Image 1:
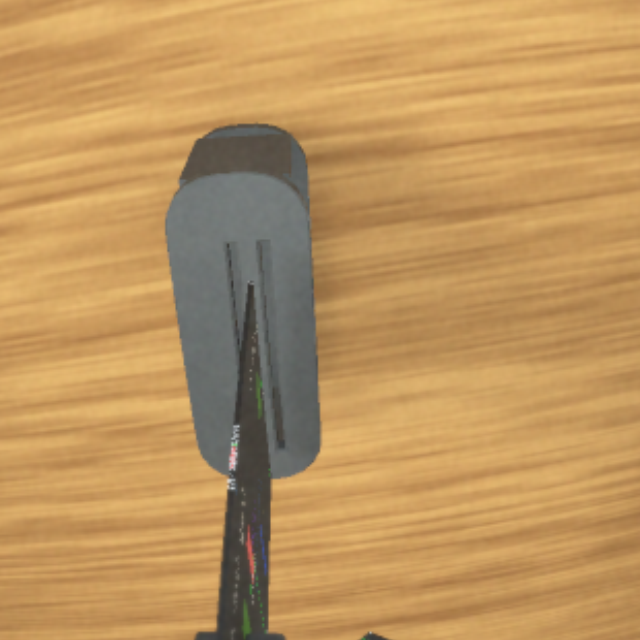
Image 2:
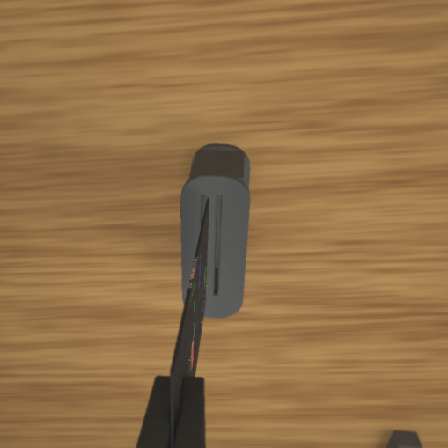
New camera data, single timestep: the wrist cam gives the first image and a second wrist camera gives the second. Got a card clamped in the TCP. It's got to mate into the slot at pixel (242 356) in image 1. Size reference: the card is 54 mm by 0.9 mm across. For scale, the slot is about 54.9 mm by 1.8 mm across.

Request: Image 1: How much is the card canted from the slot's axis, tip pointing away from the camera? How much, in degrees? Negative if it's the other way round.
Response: -3.0

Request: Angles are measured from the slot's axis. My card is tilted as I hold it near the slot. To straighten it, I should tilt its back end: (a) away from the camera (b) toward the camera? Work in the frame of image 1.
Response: b

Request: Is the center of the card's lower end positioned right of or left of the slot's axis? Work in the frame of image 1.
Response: right

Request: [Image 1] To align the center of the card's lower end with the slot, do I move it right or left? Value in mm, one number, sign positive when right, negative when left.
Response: -4.6

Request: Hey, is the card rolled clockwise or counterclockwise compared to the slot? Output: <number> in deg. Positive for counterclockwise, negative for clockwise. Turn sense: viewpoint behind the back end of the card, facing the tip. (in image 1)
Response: -0.6

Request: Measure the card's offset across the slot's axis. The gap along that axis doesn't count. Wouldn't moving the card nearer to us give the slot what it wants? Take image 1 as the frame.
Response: Yes
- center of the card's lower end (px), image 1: (260, 389)
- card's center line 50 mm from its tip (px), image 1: (251, 567)
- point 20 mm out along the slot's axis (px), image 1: (237, 408)
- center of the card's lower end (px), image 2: (206, 253)
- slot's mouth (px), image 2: (217, 249)
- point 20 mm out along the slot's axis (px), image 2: (213, 277)
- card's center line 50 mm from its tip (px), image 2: (191, 340)
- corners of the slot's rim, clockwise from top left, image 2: (216, 197), (220, 197), (217, 294), (213, 293)
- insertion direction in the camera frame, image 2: [0.03, -0.45, 0.89]
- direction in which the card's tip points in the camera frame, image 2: [0.03, -0.40, 0.92]
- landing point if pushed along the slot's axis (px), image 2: (208, 242)
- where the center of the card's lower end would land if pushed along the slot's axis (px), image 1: (262, 368)

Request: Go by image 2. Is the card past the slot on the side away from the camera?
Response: No

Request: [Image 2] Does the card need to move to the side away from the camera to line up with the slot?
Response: Yes
